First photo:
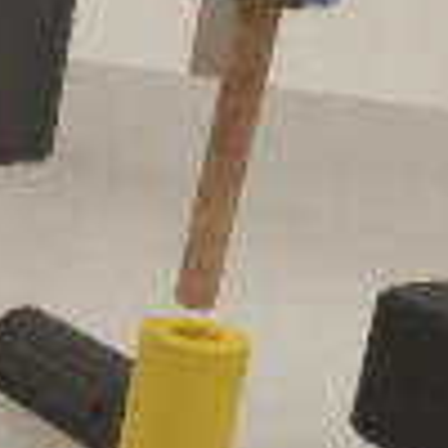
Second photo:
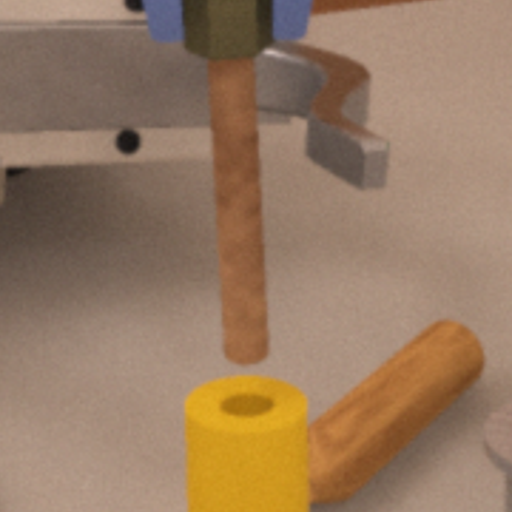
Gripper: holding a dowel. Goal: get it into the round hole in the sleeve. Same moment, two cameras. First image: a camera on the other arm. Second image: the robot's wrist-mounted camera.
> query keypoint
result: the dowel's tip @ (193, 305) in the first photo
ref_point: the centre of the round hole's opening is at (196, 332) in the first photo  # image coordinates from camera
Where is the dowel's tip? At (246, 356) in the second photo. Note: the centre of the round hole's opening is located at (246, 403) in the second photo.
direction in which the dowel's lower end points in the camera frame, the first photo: [-0.17, 0.93, 0.32]
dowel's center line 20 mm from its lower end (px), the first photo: (230, 138)
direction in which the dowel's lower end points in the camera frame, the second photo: [0.05, 0.96, 0.28]
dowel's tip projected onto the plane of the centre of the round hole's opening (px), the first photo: (187, 338)
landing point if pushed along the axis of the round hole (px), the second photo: (247, 390)
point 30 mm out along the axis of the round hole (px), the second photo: (242, 142)
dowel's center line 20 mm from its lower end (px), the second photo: (237, 185)

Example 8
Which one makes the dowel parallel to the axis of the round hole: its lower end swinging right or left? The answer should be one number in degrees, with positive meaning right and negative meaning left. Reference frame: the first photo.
2.1

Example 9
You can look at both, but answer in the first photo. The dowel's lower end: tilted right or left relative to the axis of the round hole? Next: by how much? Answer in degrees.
2.1° left

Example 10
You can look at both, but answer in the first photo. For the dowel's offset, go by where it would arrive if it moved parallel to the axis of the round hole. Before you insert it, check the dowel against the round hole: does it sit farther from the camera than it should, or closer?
Closer

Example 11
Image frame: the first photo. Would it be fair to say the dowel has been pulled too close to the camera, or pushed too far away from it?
pulled
